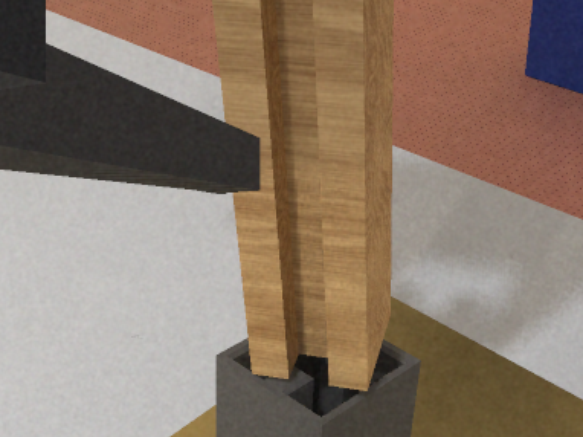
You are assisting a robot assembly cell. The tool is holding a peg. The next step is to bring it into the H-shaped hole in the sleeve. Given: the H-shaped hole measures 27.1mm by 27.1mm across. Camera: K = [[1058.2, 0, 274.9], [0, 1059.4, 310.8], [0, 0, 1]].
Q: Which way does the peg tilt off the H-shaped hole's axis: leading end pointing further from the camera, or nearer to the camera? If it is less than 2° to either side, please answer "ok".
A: further
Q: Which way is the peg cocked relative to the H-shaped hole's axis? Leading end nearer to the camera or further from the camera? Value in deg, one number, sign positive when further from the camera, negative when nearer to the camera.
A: +6
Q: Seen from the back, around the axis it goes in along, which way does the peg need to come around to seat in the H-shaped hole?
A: Clockwise
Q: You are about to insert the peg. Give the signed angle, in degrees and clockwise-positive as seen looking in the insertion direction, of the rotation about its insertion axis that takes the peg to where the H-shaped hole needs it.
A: +29°
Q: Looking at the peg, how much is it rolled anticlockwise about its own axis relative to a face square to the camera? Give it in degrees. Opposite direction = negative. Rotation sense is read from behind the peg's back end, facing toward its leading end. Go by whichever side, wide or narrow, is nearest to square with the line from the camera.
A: -16
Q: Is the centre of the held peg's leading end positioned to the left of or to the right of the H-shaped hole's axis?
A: right
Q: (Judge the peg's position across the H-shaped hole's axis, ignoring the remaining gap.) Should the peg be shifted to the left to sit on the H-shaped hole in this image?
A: Yes
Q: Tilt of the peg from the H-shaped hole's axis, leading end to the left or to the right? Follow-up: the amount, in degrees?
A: 5° right
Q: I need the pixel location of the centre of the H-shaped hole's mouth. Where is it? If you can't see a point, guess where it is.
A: [318, 357]
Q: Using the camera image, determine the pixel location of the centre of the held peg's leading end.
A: [323, 347]
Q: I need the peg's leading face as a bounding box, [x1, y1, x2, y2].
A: [259, 309, 384, 388]
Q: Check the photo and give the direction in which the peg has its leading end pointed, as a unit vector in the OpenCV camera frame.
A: [0.06, 0.76, 0.64]
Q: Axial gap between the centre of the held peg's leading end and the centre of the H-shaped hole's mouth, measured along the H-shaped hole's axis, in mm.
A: 2 mm
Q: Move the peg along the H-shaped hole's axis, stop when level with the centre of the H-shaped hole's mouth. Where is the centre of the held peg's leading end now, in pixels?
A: [322, 355]
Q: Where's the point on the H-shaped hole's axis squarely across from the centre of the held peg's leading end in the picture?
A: [319, 349]
